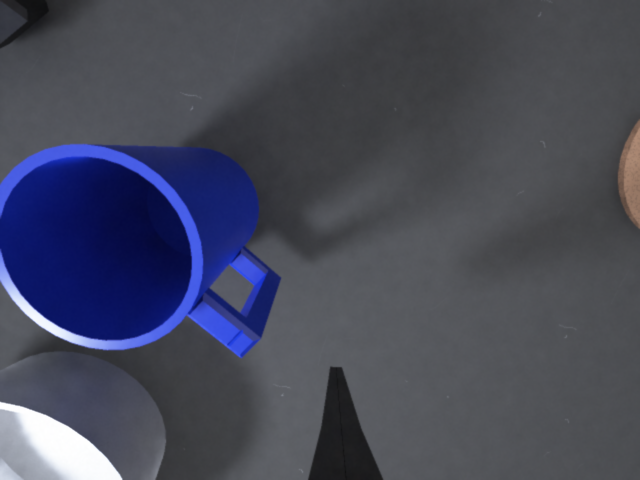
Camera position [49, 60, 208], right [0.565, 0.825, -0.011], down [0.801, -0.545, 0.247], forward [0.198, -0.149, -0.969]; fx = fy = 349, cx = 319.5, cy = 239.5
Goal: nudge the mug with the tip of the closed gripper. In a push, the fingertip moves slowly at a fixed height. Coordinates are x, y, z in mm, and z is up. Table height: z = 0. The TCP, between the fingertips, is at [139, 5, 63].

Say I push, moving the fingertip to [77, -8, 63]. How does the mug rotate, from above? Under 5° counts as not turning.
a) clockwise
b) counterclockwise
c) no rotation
c

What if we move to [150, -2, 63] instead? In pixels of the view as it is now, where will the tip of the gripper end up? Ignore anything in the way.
[335, 402]

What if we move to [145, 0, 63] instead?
[332, 392]

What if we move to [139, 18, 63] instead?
[356, 365]
